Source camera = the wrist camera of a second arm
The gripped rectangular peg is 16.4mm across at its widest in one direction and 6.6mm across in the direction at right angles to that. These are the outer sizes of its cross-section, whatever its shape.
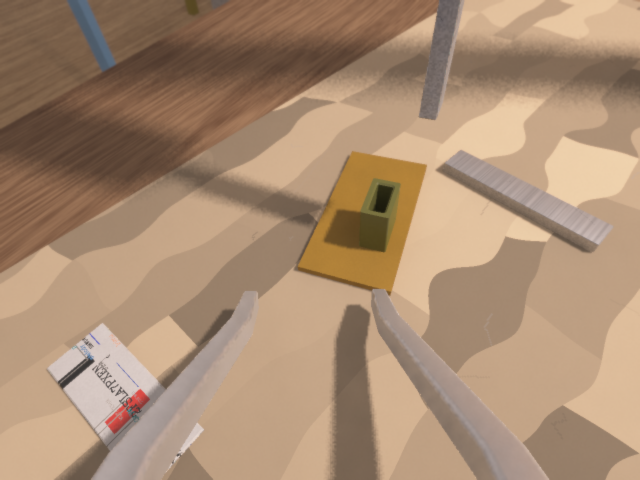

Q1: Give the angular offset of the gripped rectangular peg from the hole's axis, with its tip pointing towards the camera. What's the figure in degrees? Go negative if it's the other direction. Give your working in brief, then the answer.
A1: If it were straight, the gripped rectangular peg would be seen about 57° from end-on
It's seen about 66° from end-on
Its top leans 66 - 57 = 9° away from the camera, so its tip points towards the camera
Final answer: 9
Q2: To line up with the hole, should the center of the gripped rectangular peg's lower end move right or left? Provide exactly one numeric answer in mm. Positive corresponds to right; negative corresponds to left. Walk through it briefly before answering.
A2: Tip at (430, 110), hole at (381, 197)
Gap along the axis ≈ 40.1 mm
Pushed straight in, it lands at (416, 186)
Its miss has a component of 33.8 px right
Scale that way ≈ 2.22 px/mm
Offset = 33.8 / 2.22 = 15.2 mm
Final answer: -15.2
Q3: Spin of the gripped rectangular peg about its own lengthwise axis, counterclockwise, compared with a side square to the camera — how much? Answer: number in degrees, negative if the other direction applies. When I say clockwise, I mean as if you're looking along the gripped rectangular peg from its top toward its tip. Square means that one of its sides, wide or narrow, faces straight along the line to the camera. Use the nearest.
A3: -5
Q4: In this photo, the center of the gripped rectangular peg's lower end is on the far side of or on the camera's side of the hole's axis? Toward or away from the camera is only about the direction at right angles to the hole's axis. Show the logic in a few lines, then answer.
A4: Tip at (430, 110), hole at (381, 197)
Gap along the axis ≈ 40.1 mm
Pushed straight in, it lands at (416, 186)
Its miss has a component of 14.5 px away from the camera
Scale that way ≈ 1.53 px/mm
Offset = 14.5 / 1.53 = 9.5 mm
Final answer: Far side
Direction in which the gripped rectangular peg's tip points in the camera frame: [0.01, 0.74, 0.67]
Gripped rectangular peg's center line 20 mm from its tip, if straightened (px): (440, 59)
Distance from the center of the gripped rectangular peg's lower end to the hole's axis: 18.0 mm
